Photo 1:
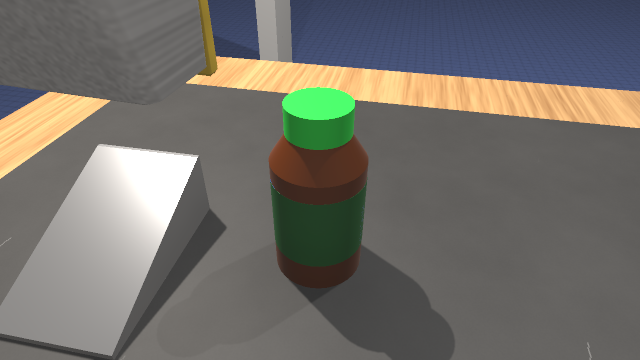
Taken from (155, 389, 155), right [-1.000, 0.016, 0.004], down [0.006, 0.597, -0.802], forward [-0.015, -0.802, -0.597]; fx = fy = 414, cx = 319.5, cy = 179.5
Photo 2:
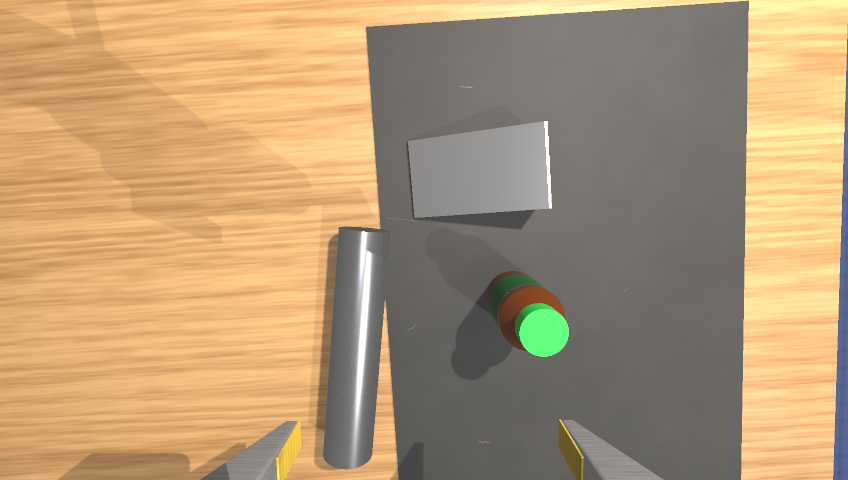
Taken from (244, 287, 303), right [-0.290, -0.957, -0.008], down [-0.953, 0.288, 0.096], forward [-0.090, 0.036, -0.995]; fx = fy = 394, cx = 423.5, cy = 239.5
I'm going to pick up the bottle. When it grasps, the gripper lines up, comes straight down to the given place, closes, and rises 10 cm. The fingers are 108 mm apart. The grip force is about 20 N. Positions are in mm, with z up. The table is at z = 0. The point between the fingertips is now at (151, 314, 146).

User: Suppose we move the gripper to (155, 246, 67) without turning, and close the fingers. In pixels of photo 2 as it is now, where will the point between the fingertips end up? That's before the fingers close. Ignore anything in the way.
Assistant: (533, 322)

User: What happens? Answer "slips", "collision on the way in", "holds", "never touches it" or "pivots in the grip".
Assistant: holds
